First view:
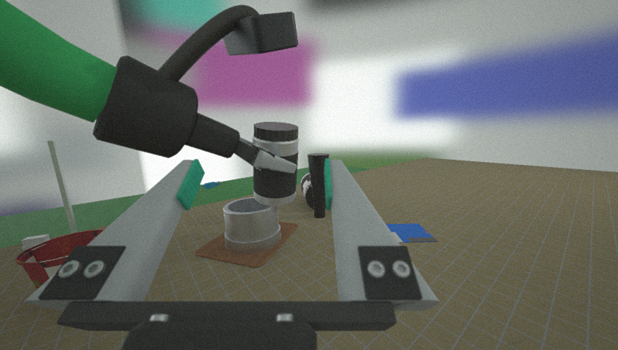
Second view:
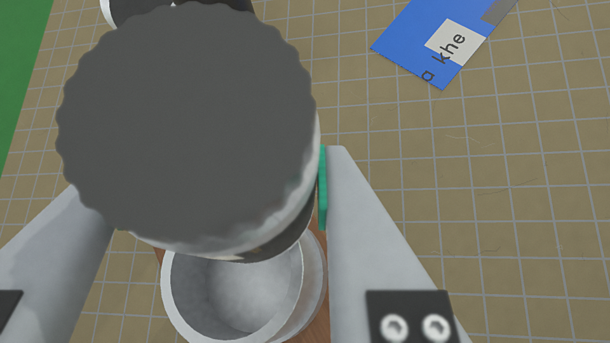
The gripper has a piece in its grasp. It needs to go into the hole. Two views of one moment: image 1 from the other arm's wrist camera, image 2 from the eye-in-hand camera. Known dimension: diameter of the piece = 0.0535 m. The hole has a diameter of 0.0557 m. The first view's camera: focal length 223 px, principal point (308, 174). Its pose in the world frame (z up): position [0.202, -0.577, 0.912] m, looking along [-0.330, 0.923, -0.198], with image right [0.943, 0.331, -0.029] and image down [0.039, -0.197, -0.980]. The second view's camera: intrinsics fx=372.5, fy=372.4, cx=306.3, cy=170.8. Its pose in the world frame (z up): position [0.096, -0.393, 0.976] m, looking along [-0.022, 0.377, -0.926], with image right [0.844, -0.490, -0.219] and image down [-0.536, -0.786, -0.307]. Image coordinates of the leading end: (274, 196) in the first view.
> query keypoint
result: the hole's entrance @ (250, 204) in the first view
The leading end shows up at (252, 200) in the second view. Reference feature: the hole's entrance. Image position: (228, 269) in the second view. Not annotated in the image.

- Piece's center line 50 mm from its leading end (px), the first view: (275, 160)
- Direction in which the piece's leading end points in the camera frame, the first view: [-0.08, 0.92, 0.39]
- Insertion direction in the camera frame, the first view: [0.03, 0.98, 0.20]
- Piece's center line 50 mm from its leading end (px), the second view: (228, 168)
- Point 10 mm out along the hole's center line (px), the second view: (218, 268)
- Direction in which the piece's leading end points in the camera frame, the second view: [0.00, 0.27, 0.96]
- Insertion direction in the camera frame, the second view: [0.22, 0.31, 0.93]
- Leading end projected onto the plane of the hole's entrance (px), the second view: (257, 204)
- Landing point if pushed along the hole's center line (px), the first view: (275, 201)
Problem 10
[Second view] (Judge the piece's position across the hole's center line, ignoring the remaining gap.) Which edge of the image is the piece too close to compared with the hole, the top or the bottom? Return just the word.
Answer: top
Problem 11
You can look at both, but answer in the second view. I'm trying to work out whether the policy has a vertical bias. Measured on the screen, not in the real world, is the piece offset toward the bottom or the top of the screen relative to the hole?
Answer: Top
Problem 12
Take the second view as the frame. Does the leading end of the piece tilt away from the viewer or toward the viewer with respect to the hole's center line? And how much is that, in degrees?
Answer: Away, 13°
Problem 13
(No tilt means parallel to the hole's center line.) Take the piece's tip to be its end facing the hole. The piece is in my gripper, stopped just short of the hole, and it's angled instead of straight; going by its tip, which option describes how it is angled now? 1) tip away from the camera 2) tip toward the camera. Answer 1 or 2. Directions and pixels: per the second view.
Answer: 1
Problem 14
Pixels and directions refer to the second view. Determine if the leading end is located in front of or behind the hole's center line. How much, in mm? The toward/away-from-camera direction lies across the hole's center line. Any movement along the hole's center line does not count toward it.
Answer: In front, 1 mm
